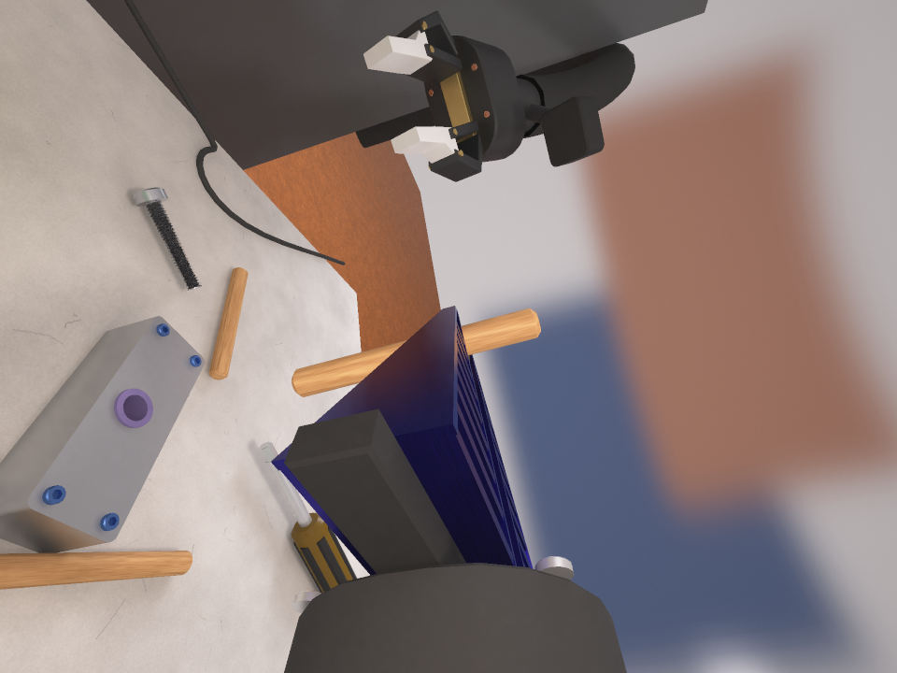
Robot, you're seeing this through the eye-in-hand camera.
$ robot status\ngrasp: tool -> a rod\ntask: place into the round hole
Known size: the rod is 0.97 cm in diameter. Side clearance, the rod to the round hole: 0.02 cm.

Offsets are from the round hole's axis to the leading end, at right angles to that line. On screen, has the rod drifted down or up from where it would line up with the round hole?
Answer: Down
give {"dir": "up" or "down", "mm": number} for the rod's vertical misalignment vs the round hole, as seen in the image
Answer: {"dir": "down", "mm": 5.9}
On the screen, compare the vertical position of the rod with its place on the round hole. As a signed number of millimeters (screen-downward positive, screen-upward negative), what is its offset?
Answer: +5.9 mm
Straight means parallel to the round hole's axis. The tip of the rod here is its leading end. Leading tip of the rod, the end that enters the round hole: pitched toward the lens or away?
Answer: Toward the lens
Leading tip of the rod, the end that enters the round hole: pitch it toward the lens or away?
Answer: Away
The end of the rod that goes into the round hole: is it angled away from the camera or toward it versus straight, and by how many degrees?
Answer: Toward the camera, 3°
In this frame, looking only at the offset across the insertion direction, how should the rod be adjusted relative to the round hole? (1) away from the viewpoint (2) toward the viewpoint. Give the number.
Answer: 1
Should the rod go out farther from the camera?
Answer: Yes
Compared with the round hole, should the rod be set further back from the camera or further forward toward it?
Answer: Further back
